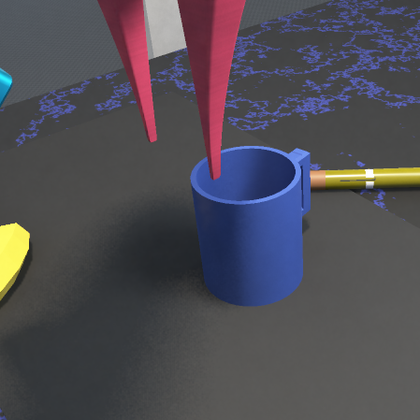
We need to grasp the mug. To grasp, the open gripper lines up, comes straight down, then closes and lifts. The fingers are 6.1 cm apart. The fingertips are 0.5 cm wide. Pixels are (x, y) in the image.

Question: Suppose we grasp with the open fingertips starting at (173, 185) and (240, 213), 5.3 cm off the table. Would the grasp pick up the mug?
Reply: Yes.
